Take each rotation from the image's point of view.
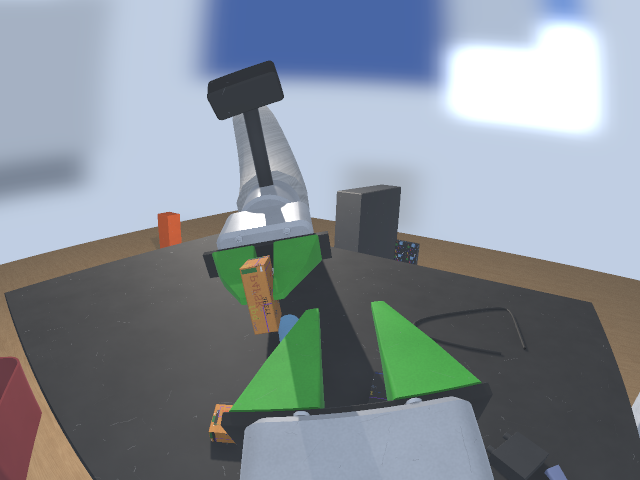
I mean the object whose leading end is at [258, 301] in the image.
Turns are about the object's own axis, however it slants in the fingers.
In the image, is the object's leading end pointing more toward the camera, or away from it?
toward
